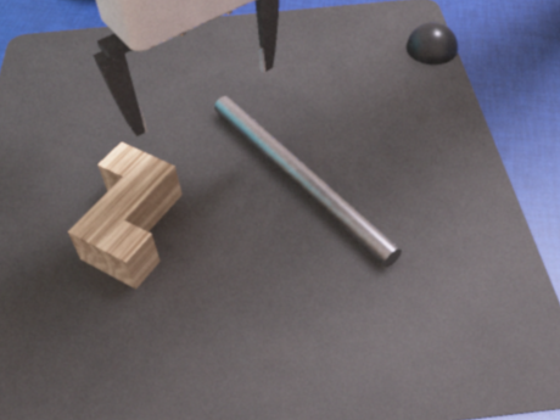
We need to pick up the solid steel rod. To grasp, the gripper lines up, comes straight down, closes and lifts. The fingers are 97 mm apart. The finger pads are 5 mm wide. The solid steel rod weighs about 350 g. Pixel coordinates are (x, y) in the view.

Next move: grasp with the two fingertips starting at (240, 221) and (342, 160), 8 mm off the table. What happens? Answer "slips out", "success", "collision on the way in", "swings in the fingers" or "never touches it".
success
